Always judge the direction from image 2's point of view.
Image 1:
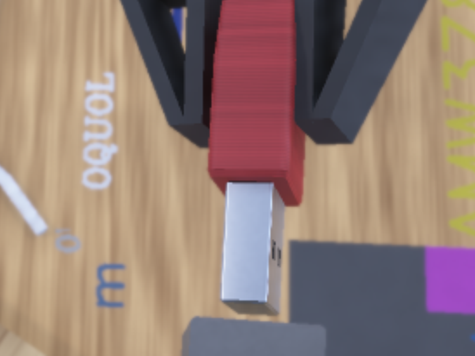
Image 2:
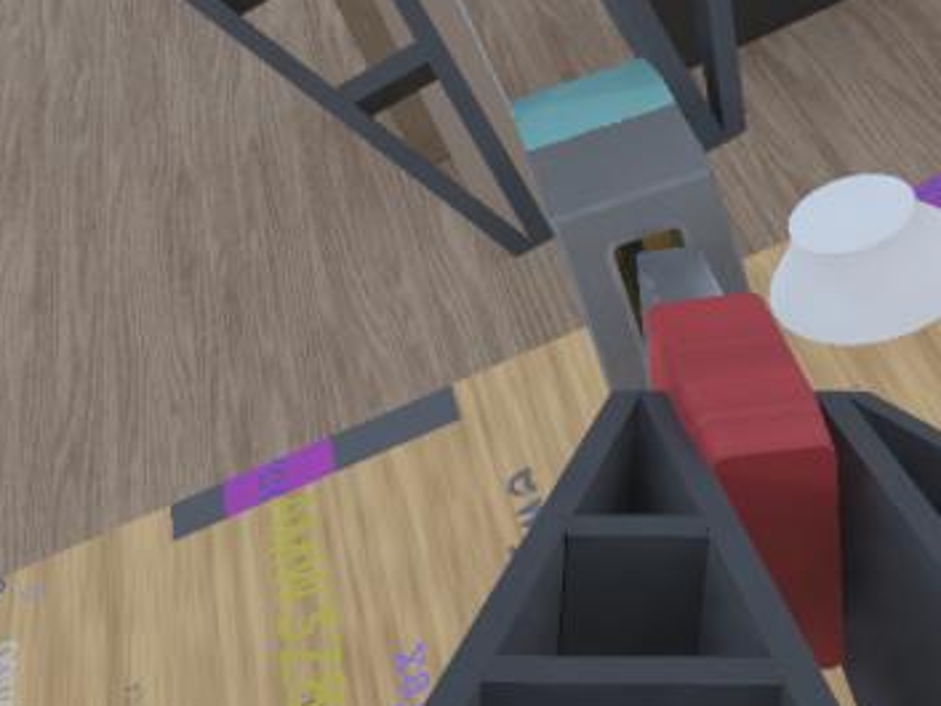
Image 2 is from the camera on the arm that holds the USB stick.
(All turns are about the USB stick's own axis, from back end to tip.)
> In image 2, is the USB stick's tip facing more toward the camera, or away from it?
Away
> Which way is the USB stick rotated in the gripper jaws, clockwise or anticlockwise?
Anticlockwise
